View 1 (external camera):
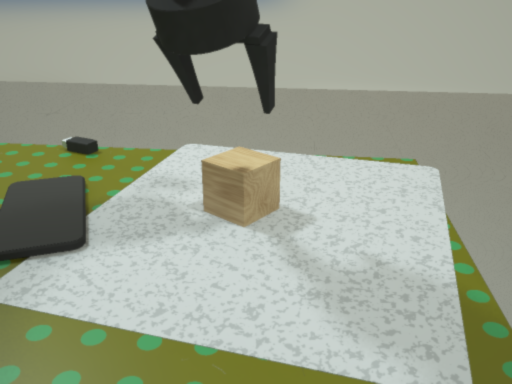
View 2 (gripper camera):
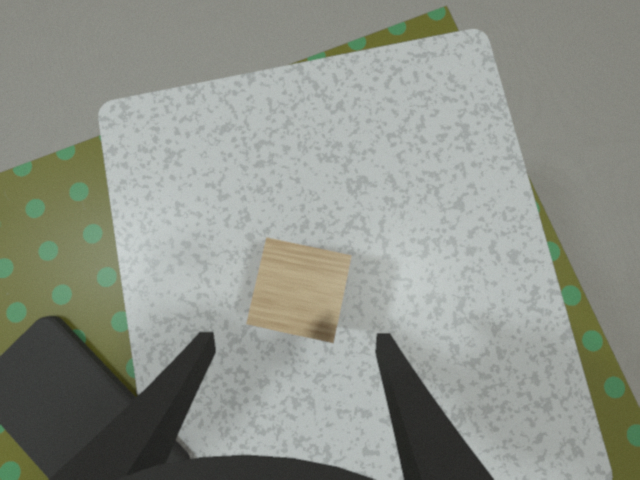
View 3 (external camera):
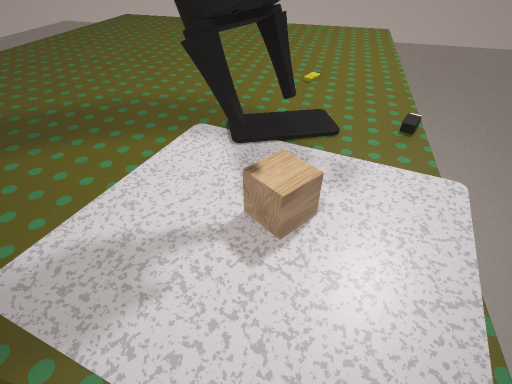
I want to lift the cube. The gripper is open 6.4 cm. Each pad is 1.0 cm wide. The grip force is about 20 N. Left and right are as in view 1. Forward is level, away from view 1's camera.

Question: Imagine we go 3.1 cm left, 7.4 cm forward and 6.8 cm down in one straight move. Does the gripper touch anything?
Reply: Yes.
